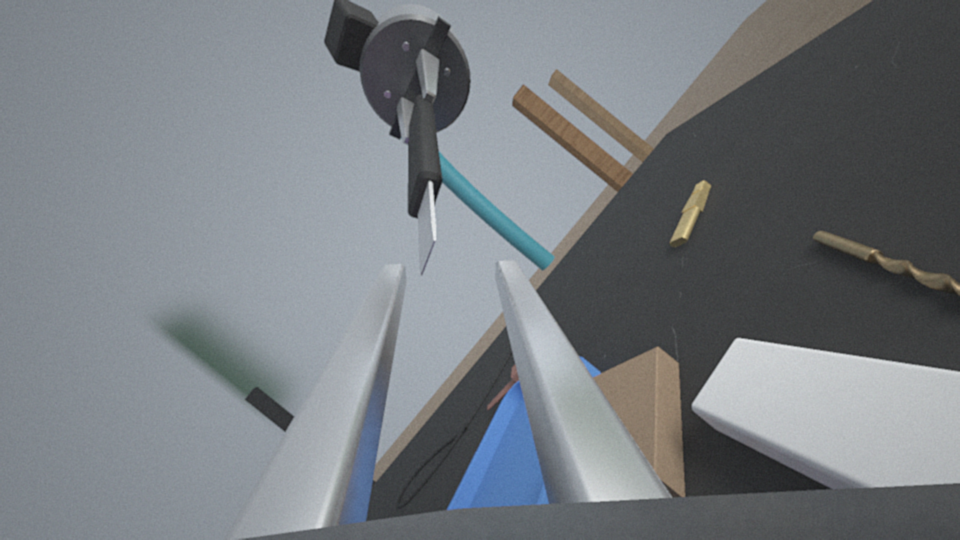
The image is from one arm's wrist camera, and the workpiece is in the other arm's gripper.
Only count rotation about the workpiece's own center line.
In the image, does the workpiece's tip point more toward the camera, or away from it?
toward
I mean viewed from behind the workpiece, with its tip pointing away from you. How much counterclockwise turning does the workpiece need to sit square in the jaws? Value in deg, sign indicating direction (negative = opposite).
10
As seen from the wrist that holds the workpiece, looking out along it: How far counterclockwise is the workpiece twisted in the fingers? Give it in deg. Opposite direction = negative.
-10
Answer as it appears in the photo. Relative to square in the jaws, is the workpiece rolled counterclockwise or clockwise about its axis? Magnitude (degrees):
counterclockwise, 10°
